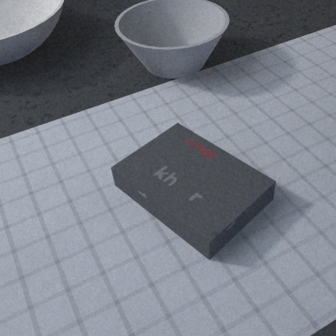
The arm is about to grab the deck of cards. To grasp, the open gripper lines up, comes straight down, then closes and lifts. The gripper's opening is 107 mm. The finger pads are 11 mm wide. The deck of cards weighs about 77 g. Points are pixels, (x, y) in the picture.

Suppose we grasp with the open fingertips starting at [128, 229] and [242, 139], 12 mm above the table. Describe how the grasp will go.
It's held firmly, and lifts cleanly.
